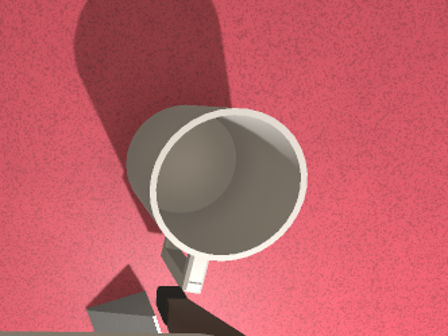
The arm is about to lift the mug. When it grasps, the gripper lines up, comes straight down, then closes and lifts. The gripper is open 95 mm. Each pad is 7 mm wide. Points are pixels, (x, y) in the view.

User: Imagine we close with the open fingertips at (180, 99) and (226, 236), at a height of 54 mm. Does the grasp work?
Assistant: Yes.
